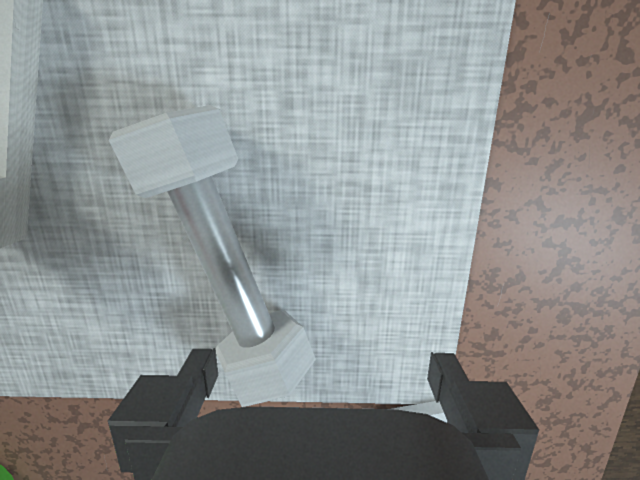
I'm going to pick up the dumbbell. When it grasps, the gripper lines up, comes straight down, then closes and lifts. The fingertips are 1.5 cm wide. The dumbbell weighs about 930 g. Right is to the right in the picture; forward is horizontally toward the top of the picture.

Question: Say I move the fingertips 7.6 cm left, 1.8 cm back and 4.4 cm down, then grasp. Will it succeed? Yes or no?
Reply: No

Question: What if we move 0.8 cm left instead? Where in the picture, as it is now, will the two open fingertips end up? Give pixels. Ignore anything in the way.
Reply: (200, 361) and (412, 365)

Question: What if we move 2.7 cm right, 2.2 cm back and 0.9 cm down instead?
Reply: (280, 386) and (473, 390)

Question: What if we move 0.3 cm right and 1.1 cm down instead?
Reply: (229, 346) and (427, 349)
